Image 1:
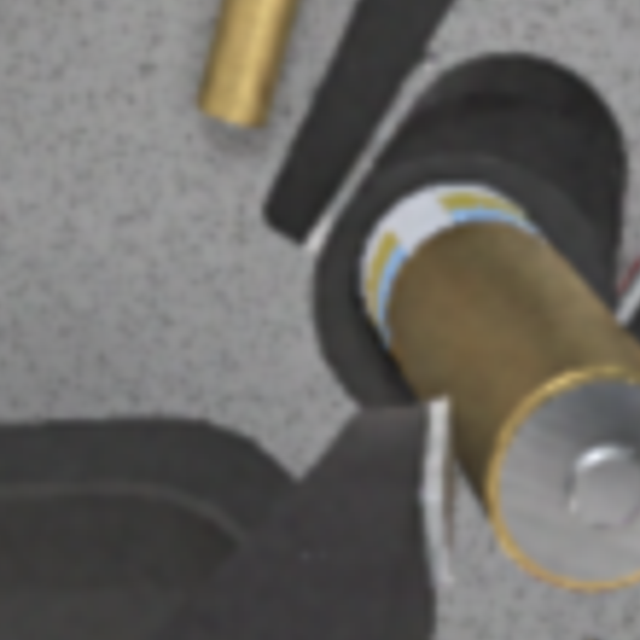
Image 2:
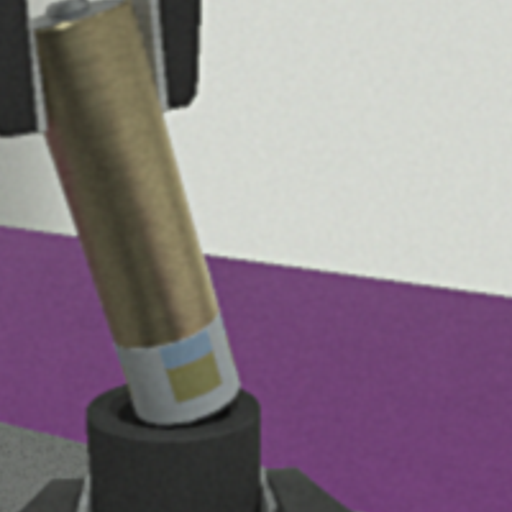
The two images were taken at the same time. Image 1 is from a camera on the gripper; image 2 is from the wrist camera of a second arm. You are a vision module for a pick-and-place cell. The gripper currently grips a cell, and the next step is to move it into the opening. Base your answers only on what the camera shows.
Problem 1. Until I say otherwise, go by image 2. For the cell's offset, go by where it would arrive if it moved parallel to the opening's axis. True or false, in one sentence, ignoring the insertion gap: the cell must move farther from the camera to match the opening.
True, it must move farther from the camera.

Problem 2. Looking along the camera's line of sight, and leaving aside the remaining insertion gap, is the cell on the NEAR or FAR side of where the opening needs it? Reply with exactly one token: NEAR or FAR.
NEAR

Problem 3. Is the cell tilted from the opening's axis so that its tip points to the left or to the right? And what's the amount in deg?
Right, 14 degrees

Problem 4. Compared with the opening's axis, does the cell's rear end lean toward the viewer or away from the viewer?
Toward

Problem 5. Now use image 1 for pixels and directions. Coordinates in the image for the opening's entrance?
(462, 304)

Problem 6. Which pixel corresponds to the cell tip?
(453, 272)

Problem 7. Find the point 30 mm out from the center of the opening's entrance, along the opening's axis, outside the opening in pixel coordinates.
(425, 405)

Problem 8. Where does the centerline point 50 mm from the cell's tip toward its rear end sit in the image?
(604, 483)

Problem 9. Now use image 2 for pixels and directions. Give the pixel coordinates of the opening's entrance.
(173, 405)

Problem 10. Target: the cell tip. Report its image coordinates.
(188, 398)

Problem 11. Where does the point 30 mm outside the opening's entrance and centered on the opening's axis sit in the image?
(166, 182)

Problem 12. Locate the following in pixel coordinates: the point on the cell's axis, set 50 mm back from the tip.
(69, 12)

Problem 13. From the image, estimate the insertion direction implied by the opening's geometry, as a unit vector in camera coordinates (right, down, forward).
[0.00, 0.92, 0.40]

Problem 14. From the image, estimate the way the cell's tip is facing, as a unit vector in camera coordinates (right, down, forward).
[0.23, 0.84, 0.50]

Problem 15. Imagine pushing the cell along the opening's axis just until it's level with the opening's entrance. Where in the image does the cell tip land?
(188, 410)

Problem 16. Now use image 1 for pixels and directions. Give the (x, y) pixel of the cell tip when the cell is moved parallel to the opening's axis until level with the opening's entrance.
(455, 268)

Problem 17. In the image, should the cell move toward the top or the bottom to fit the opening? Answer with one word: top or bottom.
bottom

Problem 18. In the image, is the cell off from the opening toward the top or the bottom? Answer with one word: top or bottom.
top
